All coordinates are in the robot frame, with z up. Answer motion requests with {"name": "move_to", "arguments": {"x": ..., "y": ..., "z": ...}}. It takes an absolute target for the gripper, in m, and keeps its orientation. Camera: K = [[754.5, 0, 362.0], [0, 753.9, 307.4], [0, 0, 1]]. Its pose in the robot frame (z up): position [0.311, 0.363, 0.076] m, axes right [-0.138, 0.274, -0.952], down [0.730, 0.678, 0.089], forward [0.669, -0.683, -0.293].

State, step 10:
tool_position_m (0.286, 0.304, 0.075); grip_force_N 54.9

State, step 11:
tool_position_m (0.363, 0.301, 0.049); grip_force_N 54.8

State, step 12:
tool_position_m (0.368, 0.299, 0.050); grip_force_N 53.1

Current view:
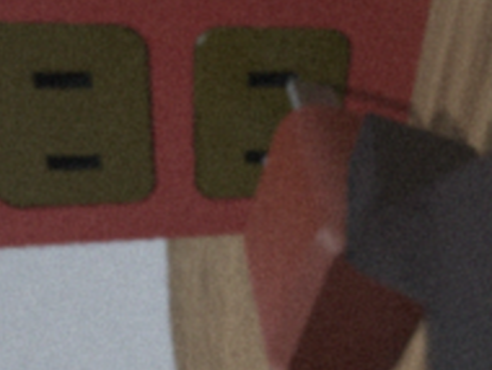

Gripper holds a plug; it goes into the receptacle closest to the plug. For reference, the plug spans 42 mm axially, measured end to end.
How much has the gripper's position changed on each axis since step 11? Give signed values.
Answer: (0.005, -0.002, 0.001)
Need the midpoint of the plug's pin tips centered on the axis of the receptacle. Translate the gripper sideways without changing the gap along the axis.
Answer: {"name": "move_to", "arguments": {"x": 0.368, "y": 0.299, "z": 0.053}}
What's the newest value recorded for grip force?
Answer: 53.1 N
